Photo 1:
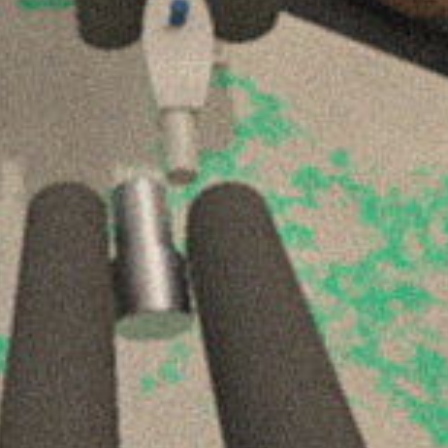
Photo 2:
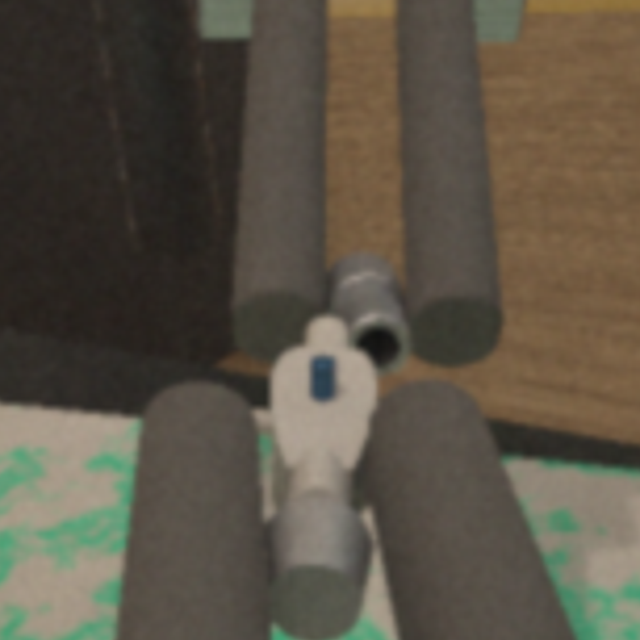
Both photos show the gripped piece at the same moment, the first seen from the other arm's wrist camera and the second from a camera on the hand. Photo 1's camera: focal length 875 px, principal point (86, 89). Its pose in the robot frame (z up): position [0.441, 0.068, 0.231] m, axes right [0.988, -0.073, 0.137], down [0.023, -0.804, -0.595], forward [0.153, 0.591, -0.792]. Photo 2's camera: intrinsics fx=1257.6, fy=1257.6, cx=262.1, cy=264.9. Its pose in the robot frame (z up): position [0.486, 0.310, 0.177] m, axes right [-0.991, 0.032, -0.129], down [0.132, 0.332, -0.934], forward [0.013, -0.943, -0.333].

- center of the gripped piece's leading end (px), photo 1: (181, 177)
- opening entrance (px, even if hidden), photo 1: (137, 192)
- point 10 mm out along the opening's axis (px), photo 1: (131, 143)
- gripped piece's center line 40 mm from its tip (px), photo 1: (173, 8)
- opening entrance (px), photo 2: (377, 347)
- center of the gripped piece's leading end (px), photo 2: (327, 334)
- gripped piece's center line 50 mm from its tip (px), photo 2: (317, 533)
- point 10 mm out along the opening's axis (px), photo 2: (386, 376)
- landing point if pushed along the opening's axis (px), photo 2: (326, 332)
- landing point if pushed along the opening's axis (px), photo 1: (181, 182)
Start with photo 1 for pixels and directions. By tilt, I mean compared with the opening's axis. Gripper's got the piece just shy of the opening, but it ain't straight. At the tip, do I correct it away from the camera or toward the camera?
Away
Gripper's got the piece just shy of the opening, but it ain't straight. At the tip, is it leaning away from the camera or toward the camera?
Toward
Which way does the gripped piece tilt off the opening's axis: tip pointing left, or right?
left
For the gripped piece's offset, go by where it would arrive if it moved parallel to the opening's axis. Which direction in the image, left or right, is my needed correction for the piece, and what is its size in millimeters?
Left, 7.8 mm
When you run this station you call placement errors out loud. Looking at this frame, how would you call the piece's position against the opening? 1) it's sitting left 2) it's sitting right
2
